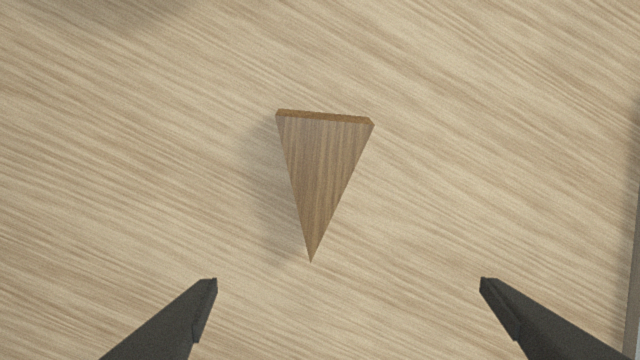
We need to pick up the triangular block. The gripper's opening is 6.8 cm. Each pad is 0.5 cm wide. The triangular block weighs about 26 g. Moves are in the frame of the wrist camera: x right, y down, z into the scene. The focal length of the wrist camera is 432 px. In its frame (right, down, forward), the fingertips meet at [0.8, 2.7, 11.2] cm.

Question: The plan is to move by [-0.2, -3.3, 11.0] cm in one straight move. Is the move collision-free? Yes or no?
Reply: Yes
